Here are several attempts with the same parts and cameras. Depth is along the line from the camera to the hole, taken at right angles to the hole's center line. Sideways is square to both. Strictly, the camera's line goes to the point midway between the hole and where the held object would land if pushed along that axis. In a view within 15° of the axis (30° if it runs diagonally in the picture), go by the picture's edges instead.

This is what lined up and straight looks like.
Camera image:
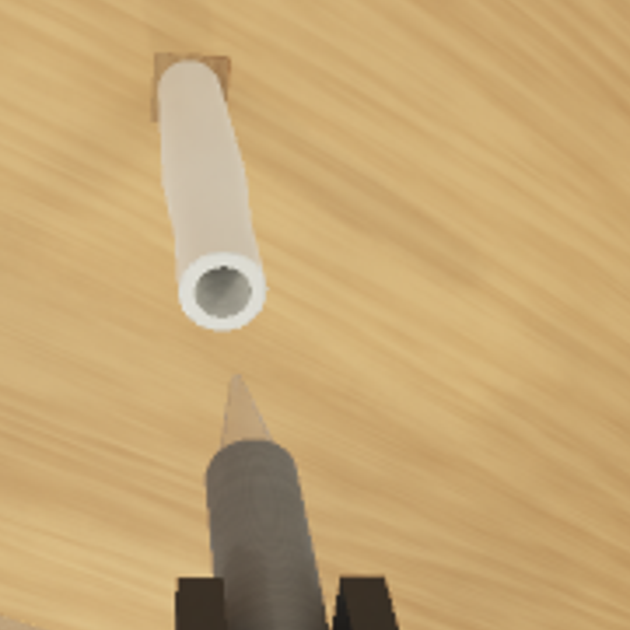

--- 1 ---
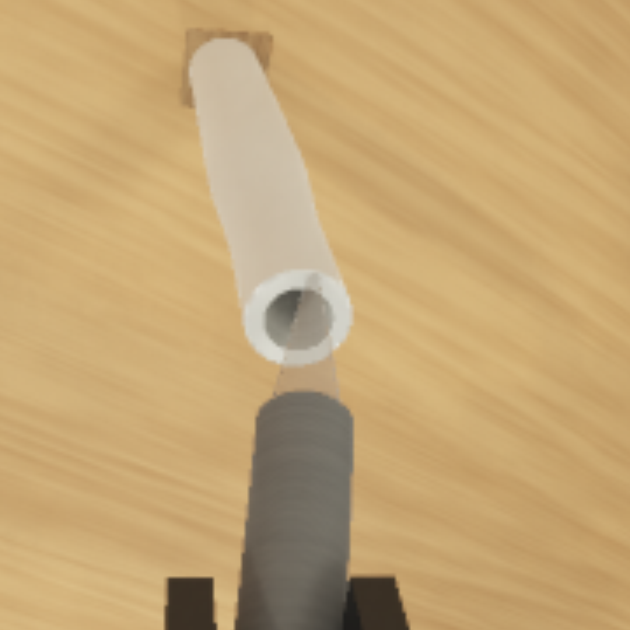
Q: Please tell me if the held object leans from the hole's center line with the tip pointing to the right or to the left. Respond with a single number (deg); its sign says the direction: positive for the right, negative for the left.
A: +15

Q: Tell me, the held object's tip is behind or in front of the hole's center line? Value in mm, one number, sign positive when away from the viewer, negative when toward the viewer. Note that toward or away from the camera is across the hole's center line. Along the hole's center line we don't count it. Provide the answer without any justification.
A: -6

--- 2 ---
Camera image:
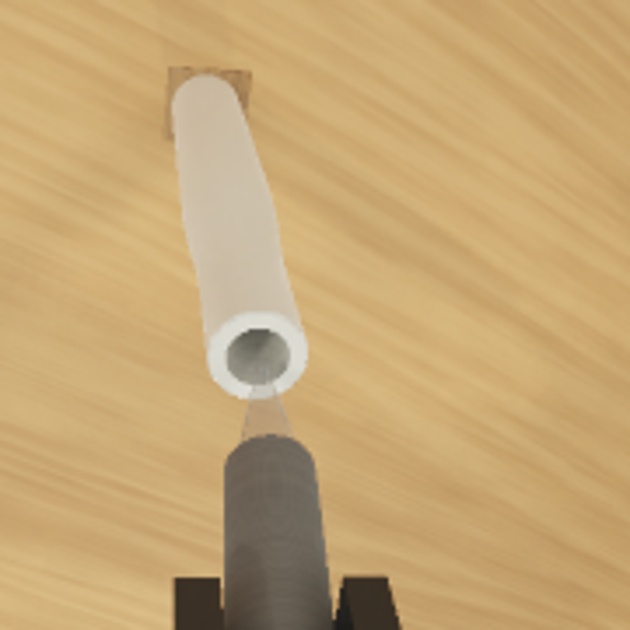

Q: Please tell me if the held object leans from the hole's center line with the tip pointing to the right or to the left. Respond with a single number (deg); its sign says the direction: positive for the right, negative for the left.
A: +4

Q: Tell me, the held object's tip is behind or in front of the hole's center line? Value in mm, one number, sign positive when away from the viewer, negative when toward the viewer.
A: 0

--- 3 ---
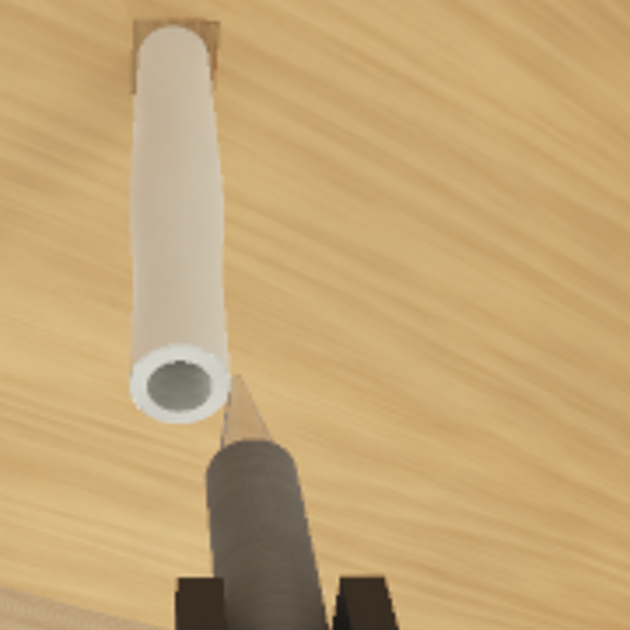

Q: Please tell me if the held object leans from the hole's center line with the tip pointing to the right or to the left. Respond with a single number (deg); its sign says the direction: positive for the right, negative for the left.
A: -2

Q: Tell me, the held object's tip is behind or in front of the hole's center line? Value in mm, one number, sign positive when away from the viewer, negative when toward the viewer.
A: -2

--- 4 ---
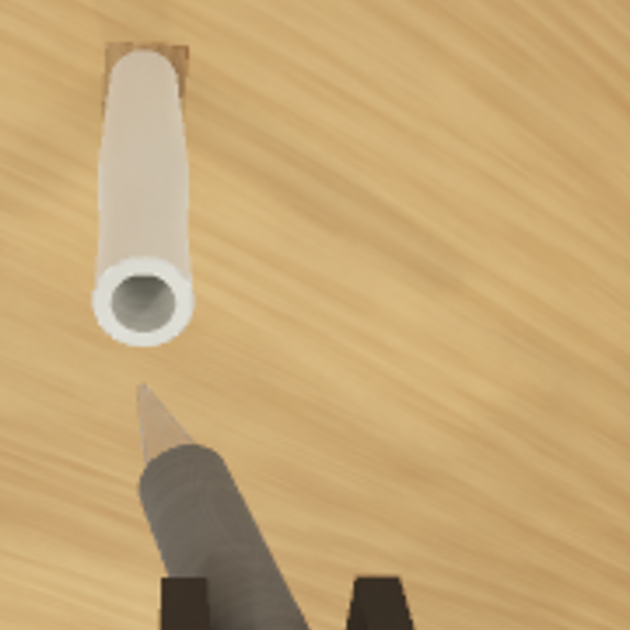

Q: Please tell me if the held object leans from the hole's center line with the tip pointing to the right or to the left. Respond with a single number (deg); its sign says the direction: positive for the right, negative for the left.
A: -13

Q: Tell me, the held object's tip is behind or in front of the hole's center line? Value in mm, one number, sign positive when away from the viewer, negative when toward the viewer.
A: +9

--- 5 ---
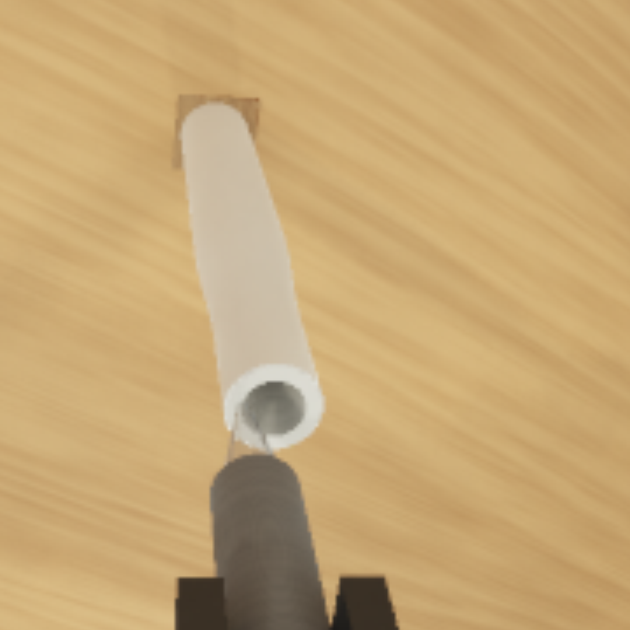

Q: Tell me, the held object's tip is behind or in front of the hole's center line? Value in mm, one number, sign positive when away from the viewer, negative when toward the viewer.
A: -2

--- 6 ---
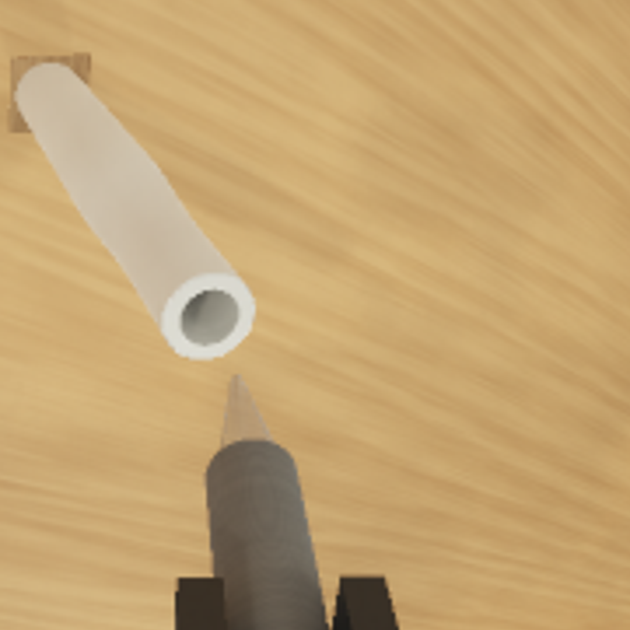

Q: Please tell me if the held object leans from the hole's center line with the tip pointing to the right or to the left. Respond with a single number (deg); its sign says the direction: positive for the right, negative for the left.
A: +13

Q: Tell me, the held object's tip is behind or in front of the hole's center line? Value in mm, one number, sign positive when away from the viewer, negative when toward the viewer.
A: +3

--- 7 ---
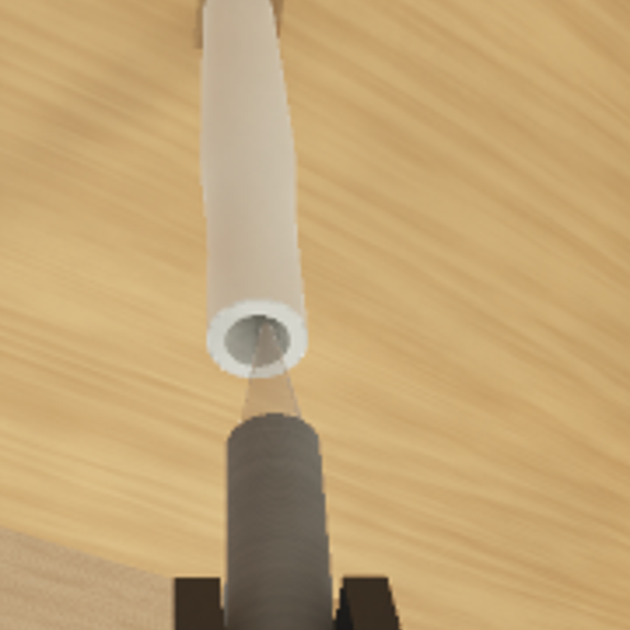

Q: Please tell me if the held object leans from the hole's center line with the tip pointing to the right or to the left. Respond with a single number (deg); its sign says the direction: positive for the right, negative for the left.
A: 0

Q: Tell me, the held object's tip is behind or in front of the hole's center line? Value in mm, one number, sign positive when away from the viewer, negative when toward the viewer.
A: -6
